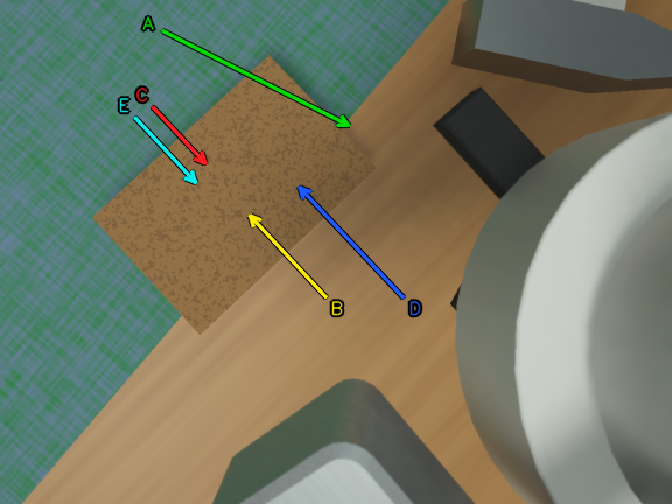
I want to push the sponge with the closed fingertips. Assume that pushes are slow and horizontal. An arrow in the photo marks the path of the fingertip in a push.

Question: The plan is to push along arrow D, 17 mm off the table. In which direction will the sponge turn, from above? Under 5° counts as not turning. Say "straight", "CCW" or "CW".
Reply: CCW
